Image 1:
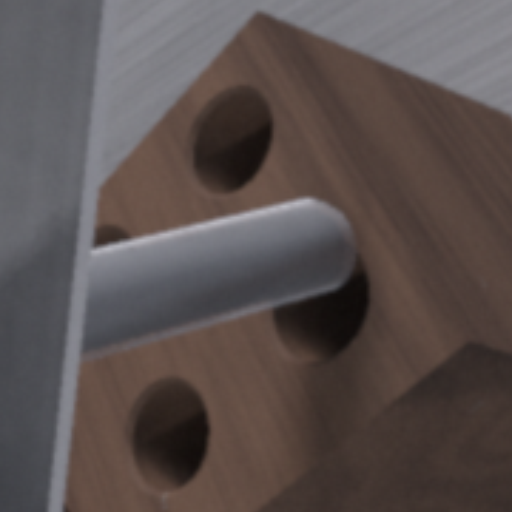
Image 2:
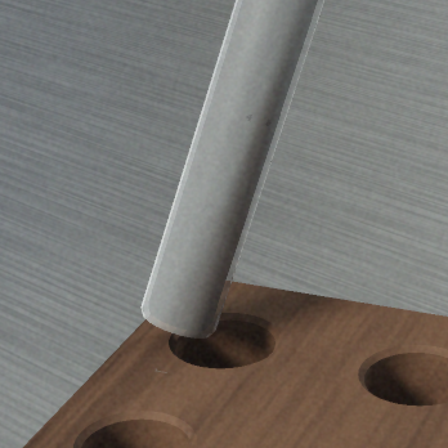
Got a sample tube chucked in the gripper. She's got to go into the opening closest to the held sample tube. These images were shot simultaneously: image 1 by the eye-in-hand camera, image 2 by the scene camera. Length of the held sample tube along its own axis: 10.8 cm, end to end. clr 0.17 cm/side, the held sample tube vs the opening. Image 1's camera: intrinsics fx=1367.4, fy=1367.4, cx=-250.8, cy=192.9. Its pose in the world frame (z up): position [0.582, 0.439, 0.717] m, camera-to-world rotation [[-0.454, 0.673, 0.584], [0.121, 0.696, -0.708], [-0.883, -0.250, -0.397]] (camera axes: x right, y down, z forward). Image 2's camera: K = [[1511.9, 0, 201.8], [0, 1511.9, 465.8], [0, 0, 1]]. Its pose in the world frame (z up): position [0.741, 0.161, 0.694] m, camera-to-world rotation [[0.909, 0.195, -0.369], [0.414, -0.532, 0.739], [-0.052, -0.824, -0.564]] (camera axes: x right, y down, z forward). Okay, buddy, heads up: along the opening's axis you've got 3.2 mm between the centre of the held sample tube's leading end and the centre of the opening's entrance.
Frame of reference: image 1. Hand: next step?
Swing the sample tube's back end 22 degrees toward the top of the picture and 9 degrees further from the camera, pivoting on its tip. Move the sample tube 7 mm toward the bottom of the picture. Then slide it straight in.
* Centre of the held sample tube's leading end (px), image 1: [319, 243]
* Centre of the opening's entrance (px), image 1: [315, 301]
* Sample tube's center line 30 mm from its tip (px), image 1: [139, 291]
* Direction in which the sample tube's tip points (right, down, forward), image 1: [0.87, -0.16, 0.47]
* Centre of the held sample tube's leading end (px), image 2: [176, 324]
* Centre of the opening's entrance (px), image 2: [224, 339]
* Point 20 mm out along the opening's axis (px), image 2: [218, 215]
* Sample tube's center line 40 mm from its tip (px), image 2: [262, 55]
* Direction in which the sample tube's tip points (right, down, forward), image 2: [-0.30, 0.89, 0.35]
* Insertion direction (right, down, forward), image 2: [0.05, 0.82, 0.56]
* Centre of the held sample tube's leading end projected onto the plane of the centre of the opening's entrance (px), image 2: [177, 343]
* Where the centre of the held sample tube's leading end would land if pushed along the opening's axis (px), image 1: [338, 250]
